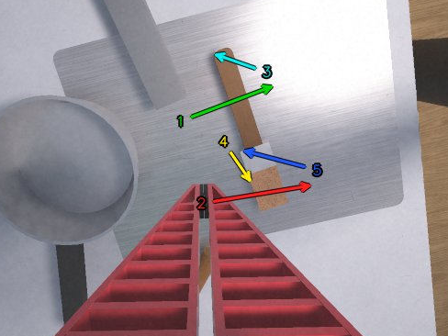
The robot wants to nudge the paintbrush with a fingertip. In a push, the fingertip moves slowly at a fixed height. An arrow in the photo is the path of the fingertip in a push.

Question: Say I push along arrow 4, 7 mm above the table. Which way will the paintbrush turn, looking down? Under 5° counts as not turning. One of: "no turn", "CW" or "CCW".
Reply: no turn
